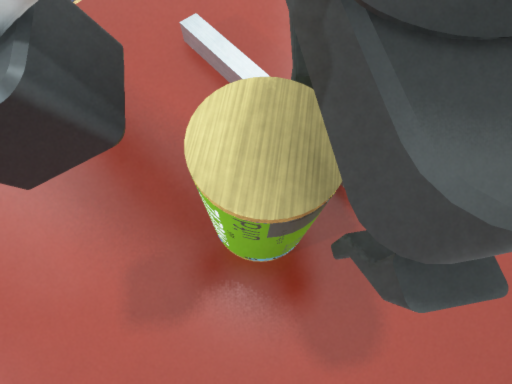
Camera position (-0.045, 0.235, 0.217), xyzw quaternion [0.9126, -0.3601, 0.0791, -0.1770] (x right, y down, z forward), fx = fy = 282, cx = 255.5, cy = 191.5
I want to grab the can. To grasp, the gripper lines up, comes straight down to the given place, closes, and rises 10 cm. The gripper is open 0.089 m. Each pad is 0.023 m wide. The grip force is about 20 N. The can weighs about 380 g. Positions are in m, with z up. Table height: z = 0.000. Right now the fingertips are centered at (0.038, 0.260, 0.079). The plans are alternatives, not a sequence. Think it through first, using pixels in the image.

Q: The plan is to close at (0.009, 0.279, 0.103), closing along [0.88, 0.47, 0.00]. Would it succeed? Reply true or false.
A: Open fingertips: (237, 237) and (295, 79)
Their height above the table: 0.103 m
Way in: clear.
The fingers overlap it by 0.007 m from their tips.
Width at the pads: 0.073 m
Once gripped, the pads press on it head-on.
Weight: about 380 g
Center of mass: (262, 188), 0.002 m horizontally from the middle of where it's gripped
The pads can hold that.
Answer: true

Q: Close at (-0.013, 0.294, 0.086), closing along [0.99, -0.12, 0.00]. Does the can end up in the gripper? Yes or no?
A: Open fingertips: (140, 221) and (285, 130)
Their height above the table: 0.086 m
Way in: a finger hits the can at (291, 80).
Answer: No

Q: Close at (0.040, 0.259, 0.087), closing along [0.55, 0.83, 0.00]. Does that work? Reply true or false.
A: Open fingertips: (315, 88) and (361, 234)
Their height above the table: 0.087 m
Way in: clear.
The fingers overlap it by 0.023 m from their tips.
They meet a corner or a slope.
That's too steep for friction to hold.
Answer: false

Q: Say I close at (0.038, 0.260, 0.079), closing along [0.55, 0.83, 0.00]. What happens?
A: Open fingertips: (309, 99) and (352, 239)
Their height above the table: 0.079 m
Way in: clear.
The fingers overlap it by 0.031 m from their tips.
They meet a corner or a slope.
That's too steep for friction to hold.
Answer: It slips out as the fingers close.
